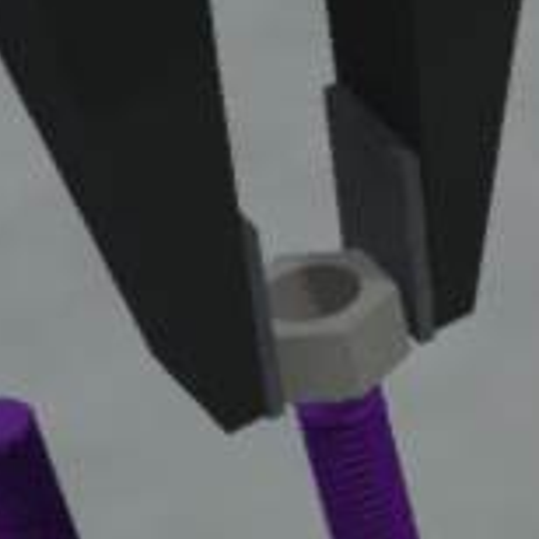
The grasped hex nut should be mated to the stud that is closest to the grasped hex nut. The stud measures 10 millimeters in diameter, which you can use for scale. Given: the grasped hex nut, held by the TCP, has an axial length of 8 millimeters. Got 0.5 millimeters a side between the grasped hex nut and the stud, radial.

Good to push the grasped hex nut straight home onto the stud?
Yes. It's lined up and straight, so slide it straight on.
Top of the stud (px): (336, 394)
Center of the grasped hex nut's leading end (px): (327, 360)
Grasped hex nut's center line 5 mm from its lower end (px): (317, 321)
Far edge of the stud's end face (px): (330, 370)
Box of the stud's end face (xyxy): [292, 368, 380, 419]
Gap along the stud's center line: 4 mm
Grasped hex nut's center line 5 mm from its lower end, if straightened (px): (317, 321)
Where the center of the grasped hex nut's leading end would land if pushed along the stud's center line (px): (336, 394)
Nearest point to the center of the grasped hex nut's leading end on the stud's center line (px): (327, 360)
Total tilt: 0°
